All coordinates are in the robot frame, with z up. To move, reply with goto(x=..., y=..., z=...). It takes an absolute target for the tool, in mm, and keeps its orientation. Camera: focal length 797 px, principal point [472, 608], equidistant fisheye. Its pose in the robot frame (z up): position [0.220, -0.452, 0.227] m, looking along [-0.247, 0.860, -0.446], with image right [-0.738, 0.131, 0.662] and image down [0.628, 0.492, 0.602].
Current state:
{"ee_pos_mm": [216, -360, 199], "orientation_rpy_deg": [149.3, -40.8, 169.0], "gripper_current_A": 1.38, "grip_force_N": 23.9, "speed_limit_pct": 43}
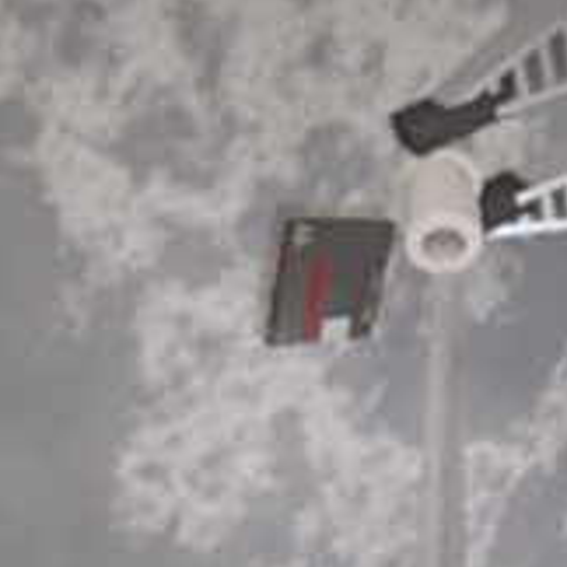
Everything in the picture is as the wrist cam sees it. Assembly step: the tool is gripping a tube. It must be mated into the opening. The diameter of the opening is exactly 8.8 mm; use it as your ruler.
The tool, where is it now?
[216, -360, 199]

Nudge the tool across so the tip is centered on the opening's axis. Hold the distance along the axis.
goto(x=216, y=-362, z=199)

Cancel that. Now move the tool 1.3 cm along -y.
goto(x=216, y=-373, z=199)
